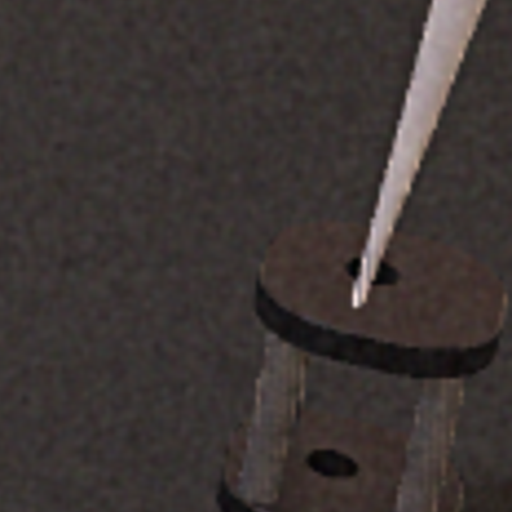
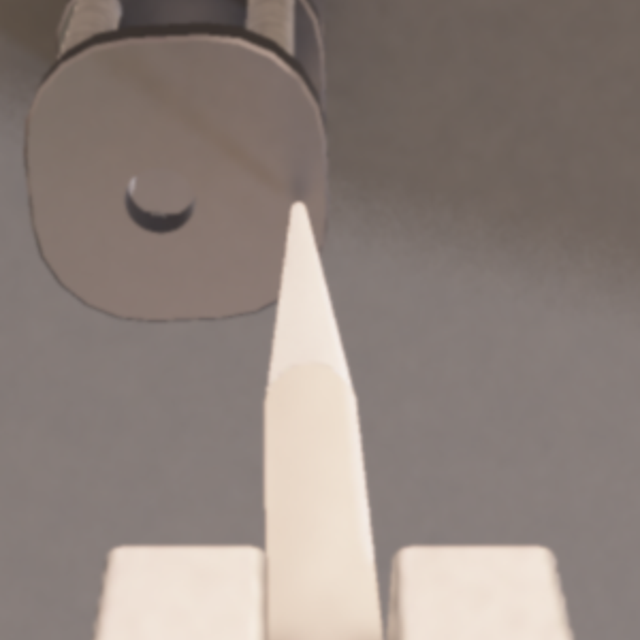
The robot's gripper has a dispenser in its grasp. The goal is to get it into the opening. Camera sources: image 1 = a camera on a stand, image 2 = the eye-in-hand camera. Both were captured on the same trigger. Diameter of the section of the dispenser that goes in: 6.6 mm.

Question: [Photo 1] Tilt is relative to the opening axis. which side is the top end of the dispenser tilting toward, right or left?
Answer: right

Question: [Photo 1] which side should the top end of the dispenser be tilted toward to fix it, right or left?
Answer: left

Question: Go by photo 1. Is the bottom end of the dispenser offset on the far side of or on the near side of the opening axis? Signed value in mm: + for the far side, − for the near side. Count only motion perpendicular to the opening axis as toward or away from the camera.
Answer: -13.8

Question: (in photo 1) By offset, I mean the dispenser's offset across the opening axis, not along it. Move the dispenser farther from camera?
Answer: Yes

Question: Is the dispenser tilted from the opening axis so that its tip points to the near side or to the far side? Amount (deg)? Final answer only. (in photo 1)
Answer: 1.6° to the far side

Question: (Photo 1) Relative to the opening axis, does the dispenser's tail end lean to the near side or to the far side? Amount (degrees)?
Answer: 1.6° to the near side
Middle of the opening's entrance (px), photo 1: [372, 271]
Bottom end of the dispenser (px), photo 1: [356, 304]
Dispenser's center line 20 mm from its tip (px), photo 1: [404, 163]
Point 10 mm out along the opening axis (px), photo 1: [387, 200]
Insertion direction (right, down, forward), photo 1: [-0.12, 0.91, 0.40]
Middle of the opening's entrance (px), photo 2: [160, 201]
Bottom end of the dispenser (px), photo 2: [298, 209]
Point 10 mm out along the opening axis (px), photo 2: [153, 241]
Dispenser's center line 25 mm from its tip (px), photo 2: [303, 290]
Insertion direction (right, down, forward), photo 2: [0.02, -0.40, 0.92]
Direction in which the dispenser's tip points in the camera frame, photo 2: [0.00, -0.30, 0.95]
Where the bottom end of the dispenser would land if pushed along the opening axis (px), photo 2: [298, 201]
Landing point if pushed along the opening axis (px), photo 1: [353, 319]

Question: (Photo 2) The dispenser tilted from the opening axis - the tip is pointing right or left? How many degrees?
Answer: 0.6° left
